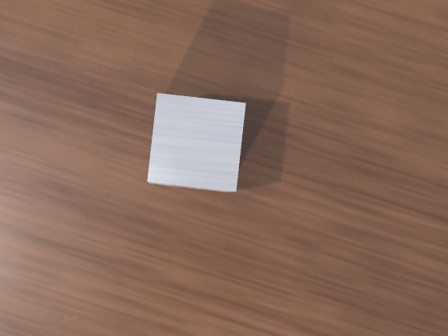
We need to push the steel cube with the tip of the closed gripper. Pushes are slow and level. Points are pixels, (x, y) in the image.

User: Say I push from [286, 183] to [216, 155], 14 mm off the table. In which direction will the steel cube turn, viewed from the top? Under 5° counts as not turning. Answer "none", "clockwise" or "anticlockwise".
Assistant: none
